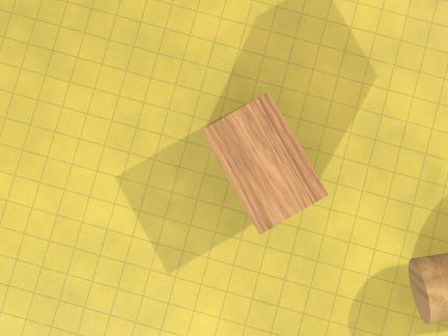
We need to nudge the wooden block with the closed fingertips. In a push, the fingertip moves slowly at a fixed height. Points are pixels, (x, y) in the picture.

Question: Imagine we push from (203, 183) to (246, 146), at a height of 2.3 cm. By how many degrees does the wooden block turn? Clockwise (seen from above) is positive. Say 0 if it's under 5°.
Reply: 17
